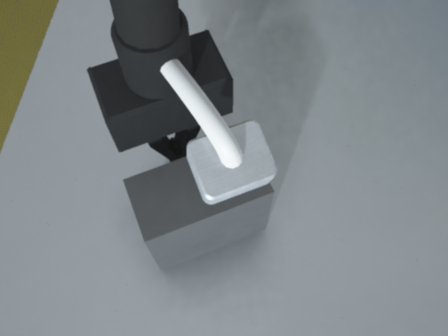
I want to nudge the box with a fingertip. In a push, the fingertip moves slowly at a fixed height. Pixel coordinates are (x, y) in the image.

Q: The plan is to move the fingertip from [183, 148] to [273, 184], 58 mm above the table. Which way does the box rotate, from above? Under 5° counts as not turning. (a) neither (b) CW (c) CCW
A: b
